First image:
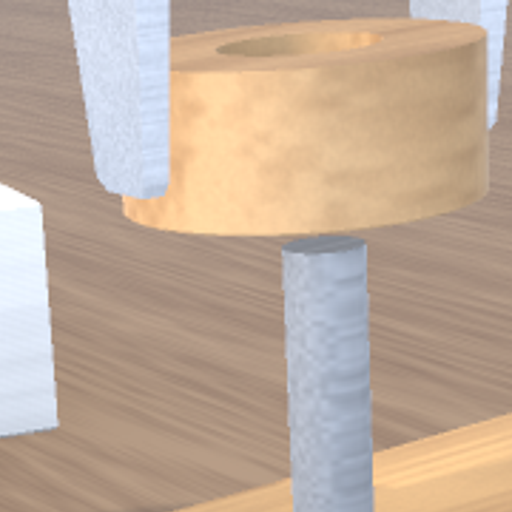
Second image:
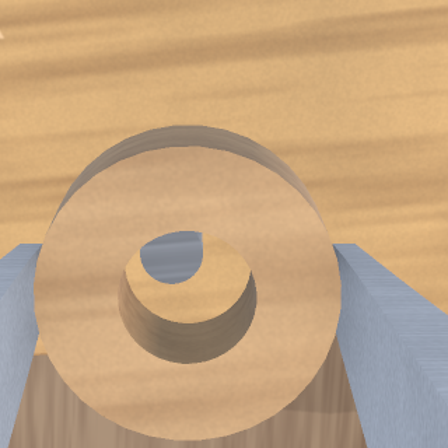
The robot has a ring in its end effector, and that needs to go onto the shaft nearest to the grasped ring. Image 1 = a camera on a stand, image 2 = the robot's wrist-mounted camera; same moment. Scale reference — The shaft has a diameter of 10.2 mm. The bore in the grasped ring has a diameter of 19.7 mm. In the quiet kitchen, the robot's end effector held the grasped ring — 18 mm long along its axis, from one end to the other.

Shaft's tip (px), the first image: (323, 244)
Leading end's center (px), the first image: (304, 199)
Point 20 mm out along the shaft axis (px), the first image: (318, 78)
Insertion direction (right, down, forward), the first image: [0.09, 0.93, 0.36]
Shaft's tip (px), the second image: (171, 253)
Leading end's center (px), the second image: (188, 263)
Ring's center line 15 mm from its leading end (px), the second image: (187, 291)
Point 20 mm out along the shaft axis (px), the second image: (169, 289)
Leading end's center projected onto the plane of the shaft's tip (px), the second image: (187, 253)
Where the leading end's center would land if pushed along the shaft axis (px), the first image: (306, 248)
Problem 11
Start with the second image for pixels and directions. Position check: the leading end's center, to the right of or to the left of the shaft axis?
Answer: Right
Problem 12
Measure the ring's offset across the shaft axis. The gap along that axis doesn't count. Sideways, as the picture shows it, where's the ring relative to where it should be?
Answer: Too far right
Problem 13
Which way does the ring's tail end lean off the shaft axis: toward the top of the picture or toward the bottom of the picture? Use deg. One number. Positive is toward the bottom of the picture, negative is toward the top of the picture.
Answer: 0
